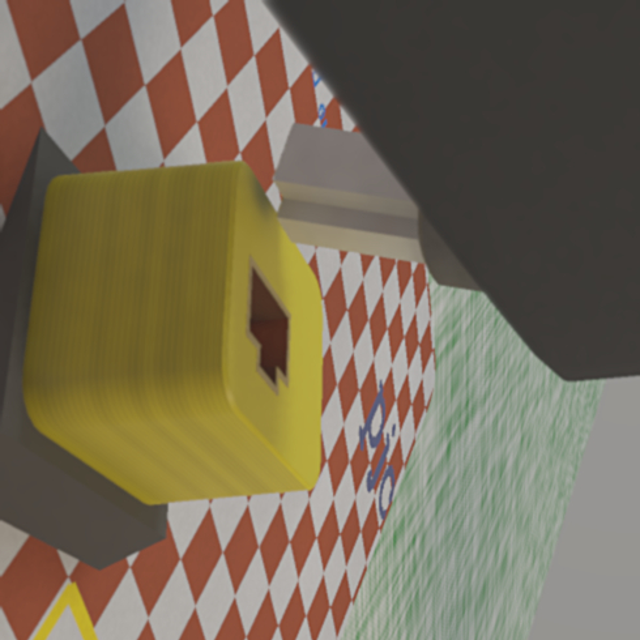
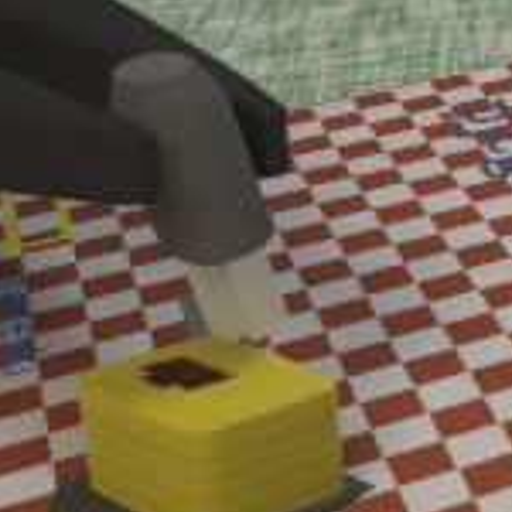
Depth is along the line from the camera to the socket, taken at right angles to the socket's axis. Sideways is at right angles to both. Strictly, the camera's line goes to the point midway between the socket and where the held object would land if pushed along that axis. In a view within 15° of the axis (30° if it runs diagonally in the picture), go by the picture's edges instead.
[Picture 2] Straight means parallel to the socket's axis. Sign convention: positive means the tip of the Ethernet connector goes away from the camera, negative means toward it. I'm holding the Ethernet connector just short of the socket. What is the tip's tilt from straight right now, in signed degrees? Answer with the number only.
8.6
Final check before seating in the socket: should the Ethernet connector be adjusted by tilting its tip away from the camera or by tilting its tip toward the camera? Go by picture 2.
It should be adjusted by tilting its tip 8.6° toward the camera.
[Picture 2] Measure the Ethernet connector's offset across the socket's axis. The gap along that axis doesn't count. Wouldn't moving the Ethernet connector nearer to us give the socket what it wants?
Yes
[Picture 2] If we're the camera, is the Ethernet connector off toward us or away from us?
away from us
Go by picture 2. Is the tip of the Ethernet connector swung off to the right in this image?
Yes.
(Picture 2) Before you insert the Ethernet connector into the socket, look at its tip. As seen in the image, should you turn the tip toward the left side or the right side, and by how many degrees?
The left side, 13.1 degrees
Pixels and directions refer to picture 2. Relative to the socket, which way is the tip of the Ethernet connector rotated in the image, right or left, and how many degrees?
Right, 13.1 degrees
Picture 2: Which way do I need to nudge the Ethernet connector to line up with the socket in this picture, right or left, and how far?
Left, 9.7 mm
